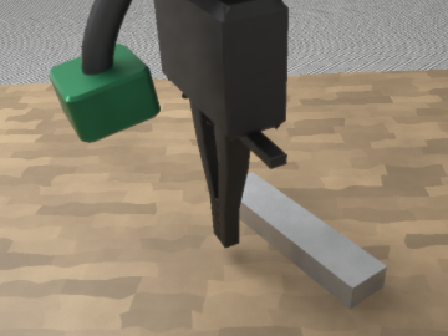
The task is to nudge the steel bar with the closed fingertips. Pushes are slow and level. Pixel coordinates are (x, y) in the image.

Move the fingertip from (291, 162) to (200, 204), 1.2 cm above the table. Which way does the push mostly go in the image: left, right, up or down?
left

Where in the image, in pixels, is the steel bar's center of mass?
(295, 232)

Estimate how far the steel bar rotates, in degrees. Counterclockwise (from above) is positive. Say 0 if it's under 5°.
36
